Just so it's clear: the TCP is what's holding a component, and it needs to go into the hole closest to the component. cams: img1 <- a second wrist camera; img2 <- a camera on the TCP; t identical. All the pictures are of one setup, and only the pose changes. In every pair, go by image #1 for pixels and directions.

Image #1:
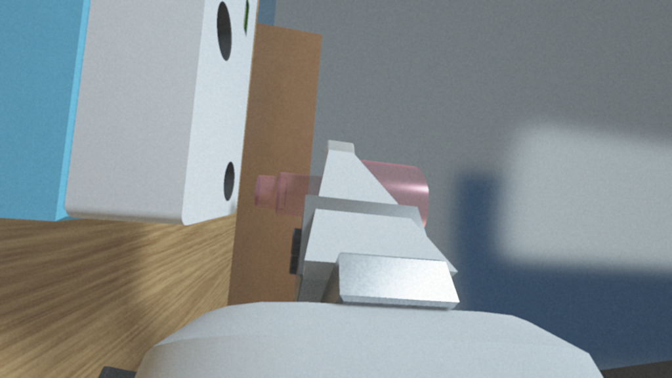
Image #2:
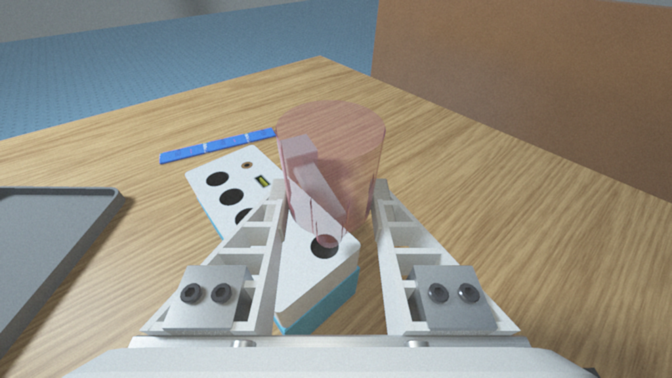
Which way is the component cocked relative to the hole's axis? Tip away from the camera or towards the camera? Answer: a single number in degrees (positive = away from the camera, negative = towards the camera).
0

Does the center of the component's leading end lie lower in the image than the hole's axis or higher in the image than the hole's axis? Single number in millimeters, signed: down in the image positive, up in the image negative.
3
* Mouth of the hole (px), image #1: (229, 181)

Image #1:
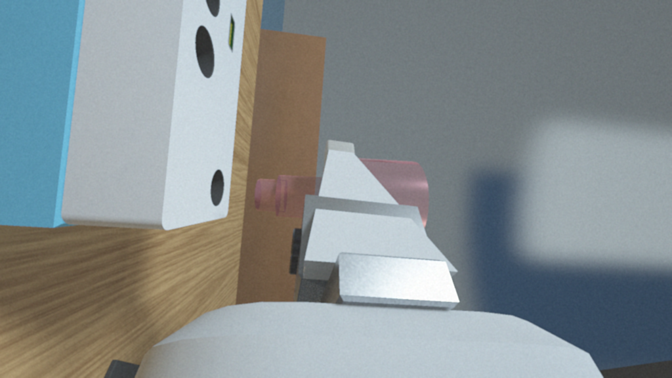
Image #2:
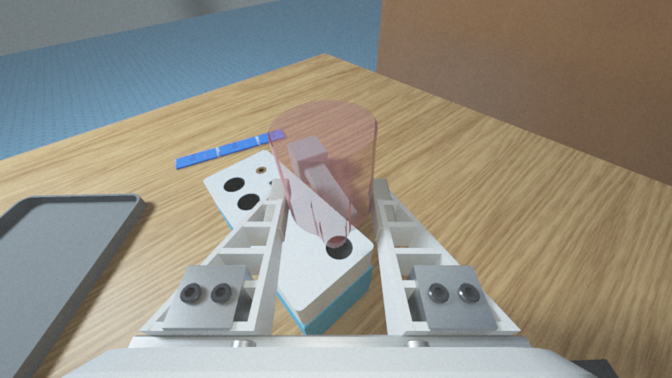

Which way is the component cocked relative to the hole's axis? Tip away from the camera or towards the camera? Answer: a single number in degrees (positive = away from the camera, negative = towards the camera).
1

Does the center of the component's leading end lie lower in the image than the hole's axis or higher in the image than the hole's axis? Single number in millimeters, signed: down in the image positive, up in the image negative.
2
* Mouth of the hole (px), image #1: (217, 187)
